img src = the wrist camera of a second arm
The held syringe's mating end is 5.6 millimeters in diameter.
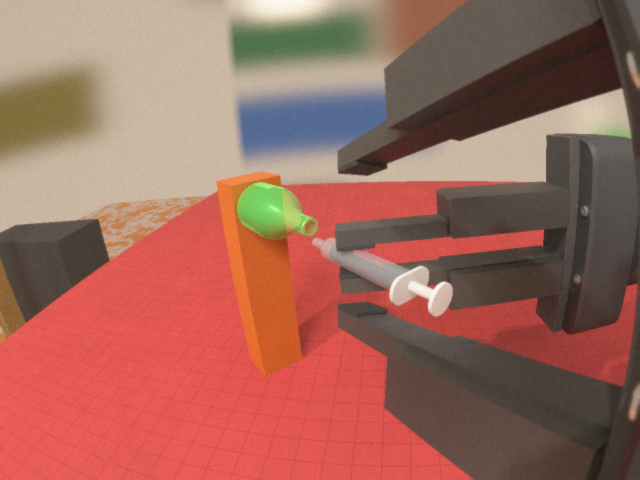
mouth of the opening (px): (310, 227)
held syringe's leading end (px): (315, 242)
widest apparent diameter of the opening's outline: 13 px
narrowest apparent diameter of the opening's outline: 11 px
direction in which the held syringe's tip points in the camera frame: [-0.58, -0.26, 0.77]
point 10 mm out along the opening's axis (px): (321, 232)
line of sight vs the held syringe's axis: 39 degrees
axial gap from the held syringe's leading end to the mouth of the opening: 4 mm
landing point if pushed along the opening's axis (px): (311, 239)
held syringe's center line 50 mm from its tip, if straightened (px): (384, 273)
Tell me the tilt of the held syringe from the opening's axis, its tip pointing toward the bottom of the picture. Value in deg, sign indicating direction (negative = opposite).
0
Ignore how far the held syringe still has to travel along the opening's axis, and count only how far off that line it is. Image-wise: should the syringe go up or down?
Up
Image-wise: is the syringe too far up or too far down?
Too far down
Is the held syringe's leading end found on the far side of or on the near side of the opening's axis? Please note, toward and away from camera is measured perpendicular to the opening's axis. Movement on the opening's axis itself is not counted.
far side
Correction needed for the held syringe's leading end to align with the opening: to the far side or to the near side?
near side
